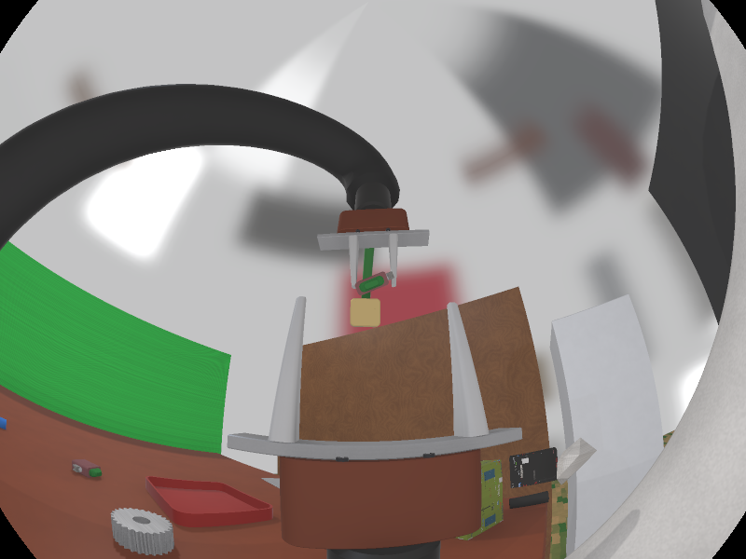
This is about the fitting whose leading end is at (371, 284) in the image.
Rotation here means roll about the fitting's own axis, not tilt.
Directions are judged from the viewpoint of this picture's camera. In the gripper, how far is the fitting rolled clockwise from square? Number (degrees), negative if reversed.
-19.9
